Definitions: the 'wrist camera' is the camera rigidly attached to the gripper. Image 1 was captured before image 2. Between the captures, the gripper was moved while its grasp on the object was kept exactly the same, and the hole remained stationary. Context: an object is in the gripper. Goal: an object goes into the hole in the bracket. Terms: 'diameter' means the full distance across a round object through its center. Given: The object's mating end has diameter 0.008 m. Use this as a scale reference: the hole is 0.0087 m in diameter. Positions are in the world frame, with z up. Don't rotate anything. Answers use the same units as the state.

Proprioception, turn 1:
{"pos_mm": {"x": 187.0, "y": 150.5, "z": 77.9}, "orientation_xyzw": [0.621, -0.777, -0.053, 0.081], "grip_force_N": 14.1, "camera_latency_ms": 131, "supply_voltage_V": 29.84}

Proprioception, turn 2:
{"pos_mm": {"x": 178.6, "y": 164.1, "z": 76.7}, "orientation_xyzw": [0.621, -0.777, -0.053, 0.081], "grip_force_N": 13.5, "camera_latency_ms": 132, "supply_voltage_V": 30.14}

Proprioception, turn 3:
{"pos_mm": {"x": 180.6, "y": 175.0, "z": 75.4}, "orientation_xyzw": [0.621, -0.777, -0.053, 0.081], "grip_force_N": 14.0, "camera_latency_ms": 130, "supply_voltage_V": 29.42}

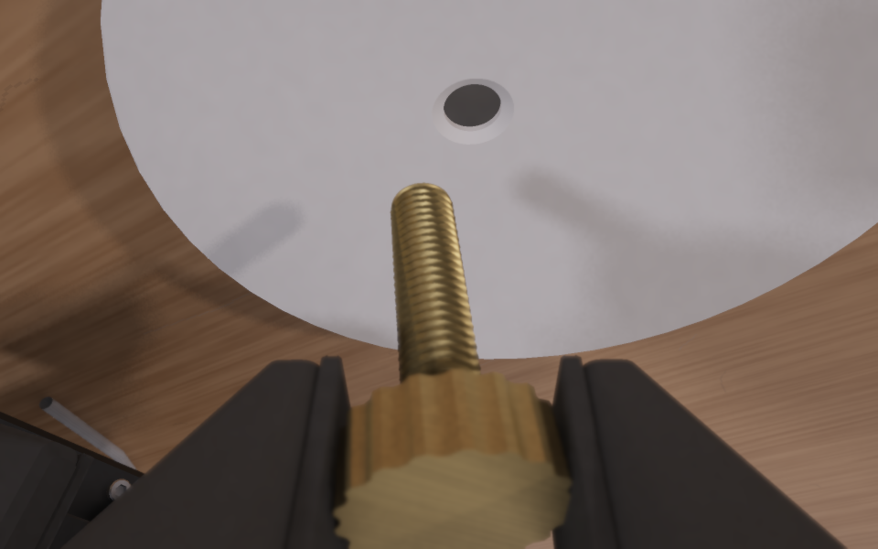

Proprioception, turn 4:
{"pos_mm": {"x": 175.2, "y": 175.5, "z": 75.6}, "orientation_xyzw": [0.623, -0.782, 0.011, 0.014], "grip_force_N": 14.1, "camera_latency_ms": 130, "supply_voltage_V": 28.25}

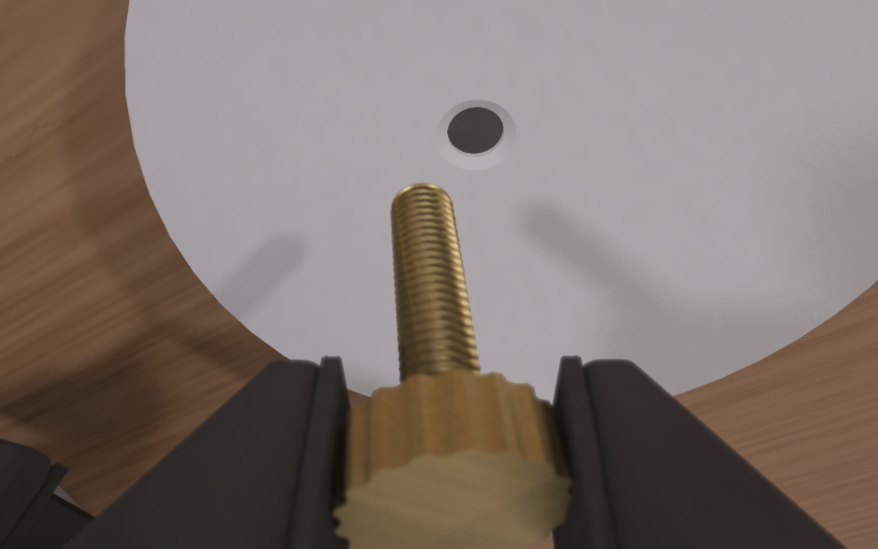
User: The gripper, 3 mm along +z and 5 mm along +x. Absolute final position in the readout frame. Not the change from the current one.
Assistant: {"x": 180.2, "y": 175.5, "z": 78.6}

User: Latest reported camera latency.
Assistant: 130 ms

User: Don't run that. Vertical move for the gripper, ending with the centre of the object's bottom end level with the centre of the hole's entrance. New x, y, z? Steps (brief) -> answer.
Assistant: Now at {"x": 175.2, "y": 175.5, "z": 75.6}
Move by {"x": 0.0, "y": 0.0, "z": -20.4}
x: 175.2 + 0.0 = 175.2
y: 175.5 + 0.0 = 175.5
z: 75.6 - 20.4 = 55.2
Answer: {"x": 175.2, "y": 175.5, "z": 55.2}

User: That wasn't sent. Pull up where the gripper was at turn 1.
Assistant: {"x": 187.0, "y": 150.5, "z": 77.9}

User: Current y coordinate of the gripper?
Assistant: 175.5
